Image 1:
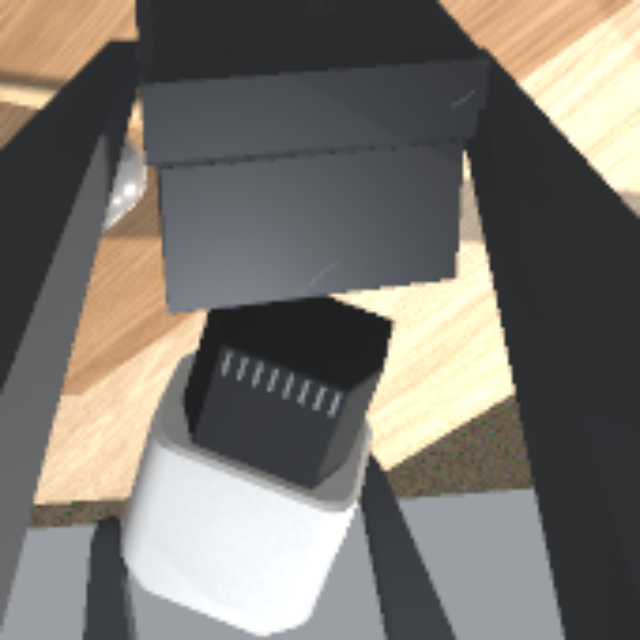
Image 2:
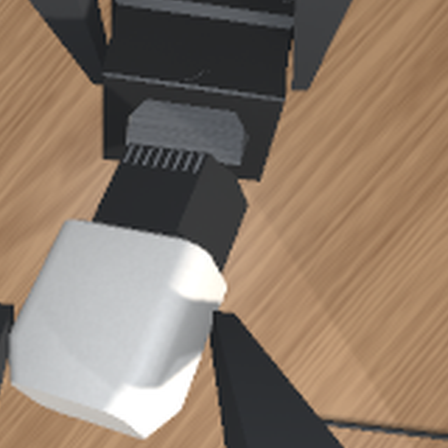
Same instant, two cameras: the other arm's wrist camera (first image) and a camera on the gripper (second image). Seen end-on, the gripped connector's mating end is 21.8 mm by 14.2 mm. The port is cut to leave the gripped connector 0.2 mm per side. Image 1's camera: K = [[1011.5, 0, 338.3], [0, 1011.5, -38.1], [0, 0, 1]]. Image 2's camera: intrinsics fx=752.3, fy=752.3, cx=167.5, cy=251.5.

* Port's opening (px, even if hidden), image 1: (297, 236)
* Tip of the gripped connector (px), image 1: (300, 326)
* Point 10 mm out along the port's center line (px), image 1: (297, 308)
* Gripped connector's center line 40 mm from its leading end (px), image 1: (222, 548)
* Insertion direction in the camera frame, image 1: [0.01, -0.95, -0.31]
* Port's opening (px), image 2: (186, 132)
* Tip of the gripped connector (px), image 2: (181, 172)
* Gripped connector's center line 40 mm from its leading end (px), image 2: (88, 386)
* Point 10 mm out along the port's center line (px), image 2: (180, 176)
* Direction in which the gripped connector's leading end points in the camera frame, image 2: [0.36, -0.85, 0.37]
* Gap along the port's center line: 10.8 mm
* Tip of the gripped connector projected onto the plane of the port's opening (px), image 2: (187, 124)
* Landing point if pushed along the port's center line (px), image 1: (300, 248)

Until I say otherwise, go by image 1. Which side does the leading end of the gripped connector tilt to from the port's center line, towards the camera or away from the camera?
Towards

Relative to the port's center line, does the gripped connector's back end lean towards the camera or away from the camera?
Away

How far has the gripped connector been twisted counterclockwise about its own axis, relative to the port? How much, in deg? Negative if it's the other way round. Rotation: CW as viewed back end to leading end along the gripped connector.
23

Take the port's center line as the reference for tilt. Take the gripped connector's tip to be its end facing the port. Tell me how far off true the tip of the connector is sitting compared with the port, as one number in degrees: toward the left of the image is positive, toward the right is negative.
-15°

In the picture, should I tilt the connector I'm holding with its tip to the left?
Yes

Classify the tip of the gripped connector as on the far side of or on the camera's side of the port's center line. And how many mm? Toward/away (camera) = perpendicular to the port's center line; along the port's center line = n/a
Camera's side, 2.3 mm
